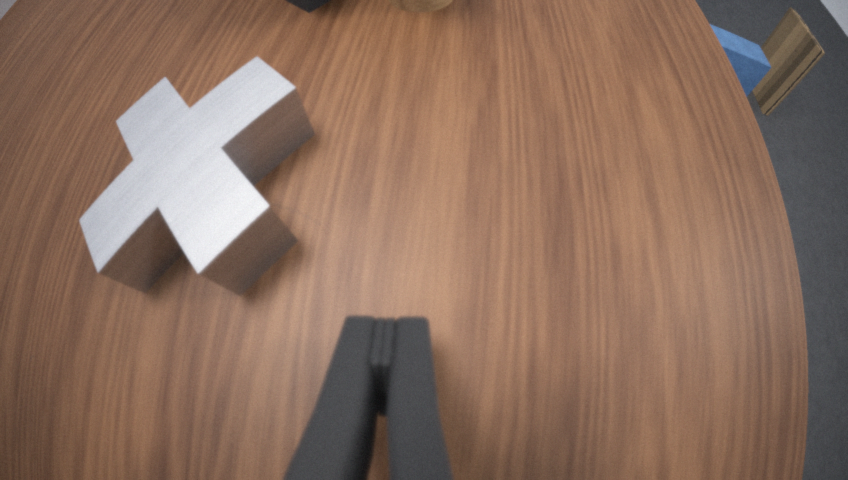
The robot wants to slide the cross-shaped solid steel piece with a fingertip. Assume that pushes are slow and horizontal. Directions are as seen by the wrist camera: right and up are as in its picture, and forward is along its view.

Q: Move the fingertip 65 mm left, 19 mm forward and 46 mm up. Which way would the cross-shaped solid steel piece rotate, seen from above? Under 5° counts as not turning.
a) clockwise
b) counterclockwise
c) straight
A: c
